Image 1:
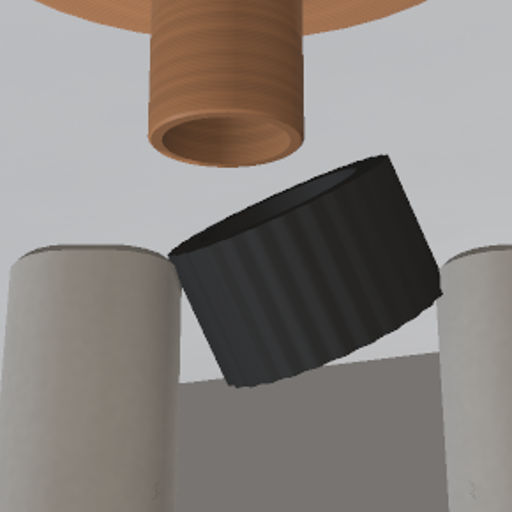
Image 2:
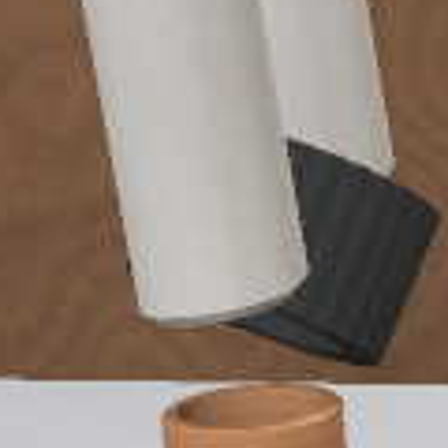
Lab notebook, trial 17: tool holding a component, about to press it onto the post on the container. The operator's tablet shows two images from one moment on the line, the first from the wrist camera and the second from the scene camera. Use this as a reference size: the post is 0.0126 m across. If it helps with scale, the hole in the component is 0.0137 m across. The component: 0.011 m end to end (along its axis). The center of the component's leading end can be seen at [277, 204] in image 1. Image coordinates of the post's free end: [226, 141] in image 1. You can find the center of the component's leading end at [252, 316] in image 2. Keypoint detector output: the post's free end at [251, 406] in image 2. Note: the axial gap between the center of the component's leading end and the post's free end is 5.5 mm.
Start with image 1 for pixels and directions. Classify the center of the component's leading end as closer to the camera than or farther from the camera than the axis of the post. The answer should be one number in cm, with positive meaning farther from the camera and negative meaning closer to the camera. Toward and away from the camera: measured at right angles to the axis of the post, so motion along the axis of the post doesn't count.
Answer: -0.03
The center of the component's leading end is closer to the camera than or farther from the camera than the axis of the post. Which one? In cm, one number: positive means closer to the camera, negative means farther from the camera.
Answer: 0.03
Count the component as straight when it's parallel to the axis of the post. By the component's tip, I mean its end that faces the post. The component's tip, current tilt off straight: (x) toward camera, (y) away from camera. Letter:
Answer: x
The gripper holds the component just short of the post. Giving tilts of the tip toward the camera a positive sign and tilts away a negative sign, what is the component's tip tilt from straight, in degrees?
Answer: +24°
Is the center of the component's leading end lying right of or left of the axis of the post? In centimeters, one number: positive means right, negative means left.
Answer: 0.41
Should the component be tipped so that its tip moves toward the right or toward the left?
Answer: Its tip should move toward the right.
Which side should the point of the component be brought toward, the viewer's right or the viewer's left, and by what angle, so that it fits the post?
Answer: The viewer's right, 24°
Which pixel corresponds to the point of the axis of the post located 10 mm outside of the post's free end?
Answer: [225, 260]
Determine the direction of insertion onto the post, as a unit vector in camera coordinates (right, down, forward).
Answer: [0.00, -0.95, 0.33]
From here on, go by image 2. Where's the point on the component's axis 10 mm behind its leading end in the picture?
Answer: [306, 185]
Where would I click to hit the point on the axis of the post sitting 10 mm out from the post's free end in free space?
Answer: [239, 267]
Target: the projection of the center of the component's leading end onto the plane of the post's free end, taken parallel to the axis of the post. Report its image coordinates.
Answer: [258, 391]
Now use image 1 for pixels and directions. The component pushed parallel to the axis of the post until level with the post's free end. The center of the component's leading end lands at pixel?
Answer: [276, 140]
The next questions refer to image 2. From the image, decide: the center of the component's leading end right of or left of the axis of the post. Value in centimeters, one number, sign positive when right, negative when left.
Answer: 0.06
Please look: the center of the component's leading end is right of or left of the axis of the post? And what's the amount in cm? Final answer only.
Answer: 0.06 cm right
